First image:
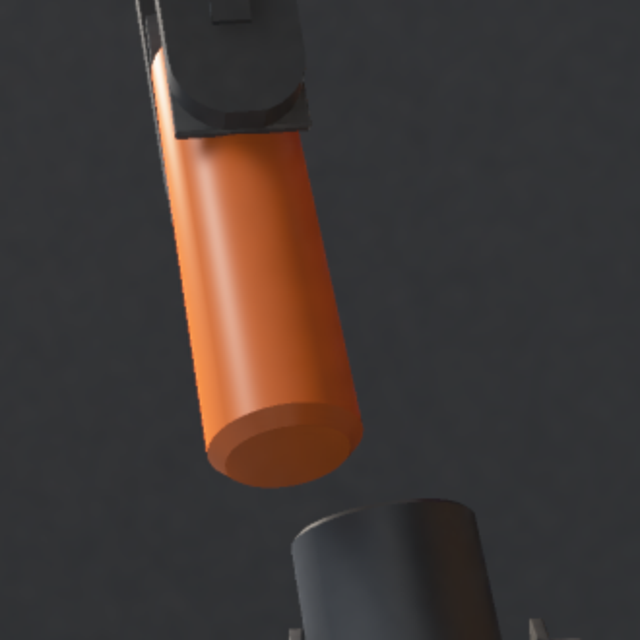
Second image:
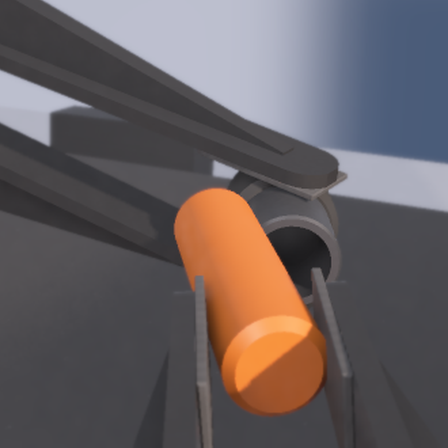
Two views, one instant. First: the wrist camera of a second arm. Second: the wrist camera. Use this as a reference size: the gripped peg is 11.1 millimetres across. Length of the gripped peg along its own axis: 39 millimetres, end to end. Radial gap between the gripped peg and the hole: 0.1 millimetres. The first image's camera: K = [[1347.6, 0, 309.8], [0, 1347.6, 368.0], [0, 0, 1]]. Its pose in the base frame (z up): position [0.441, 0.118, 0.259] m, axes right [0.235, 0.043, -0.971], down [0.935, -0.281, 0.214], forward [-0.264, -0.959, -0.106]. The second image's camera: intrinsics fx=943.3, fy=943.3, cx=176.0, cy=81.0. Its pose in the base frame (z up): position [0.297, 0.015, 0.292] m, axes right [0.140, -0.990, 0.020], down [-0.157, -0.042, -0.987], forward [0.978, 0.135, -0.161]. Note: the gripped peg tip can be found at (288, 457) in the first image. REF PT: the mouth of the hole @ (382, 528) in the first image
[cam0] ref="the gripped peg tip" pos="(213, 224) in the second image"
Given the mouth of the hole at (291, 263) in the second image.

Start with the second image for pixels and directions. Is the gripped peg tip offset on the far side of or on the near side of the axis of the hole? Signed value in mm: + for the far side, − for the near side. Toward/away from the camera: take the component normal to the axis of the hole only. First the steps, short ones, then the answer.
The second image: tip at (213, 224), hole at (291, 263)
The first image: tip at (288, 457), hole at (382, 528)
Let g be the gap along the axis, d the offset away from the second image's camera, and s the offset to the right in the second image
s ≈ -9.9 mm
In the second image it looks -7.5 mm out along the axis: 0.43 g + 0.9 d + 0.08 s = -7.5
In the first image it looks 6.0 mm out along the axis: 0.96 g - 0.08 d - 0.26 s = 6.0
Solving: g = 2.8 mm, d = -8.8 mm
Final answer: -8.8

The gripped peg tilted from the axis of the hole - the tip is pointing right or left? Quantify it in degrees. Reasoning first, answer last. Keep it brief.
Tip at (213, 224)
30 mm back along its center line: (260, 330)
If it were straight, that would be at (220, 333)
The difference has a component of 40.4 px right
At about 9.35 px/mm, that's 40.4 / 9.35 = 4.3 mm
Its tail end leans asin(4.3 / 30) = 8° that way, so its tip points left
Final answer: left, 8 degrees
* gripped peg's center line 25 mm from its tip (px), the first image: (238, 183)
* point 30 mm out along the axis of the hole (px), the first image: (320, 195)
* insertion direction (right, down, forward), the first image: [0.16, 0.91, -0.39]
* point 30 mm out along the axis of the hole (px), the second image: (319, 379)
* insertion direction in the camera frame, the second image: [0.01, -0.24, 0.97]
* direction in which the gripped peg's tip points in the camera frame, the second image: [-0.13, -0.23, 0.96]
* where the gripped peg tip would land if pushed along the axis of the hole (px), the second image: (212, 216)
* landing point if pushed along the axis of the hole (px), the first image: (294, 495)

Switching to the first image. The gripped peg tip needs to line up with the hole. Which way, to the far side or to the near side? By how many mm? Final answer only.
far side, 11.9 mm
